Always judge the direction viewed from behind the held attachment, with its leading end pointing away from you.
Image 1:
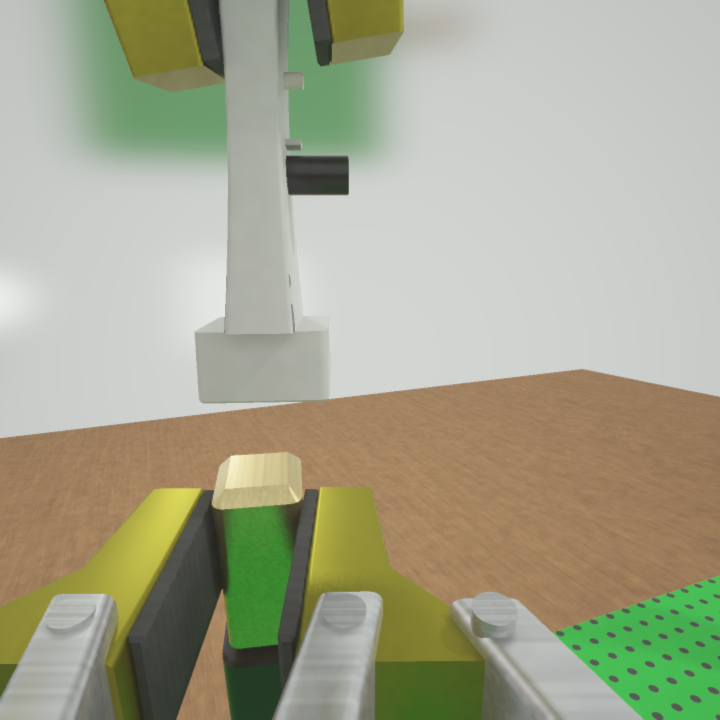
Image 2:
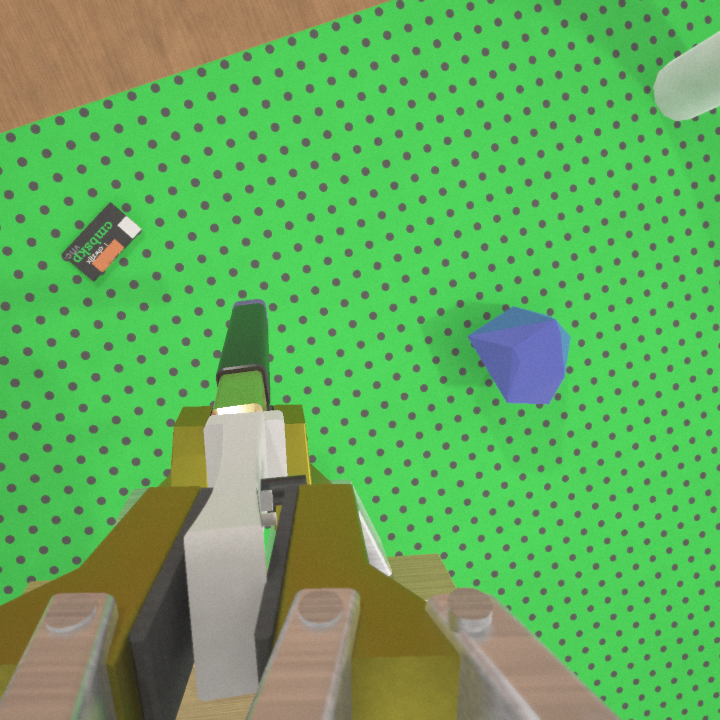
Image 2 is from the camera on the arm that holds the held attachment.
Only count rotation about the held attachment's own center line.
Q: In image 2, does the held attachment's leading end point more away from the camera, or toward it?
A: away
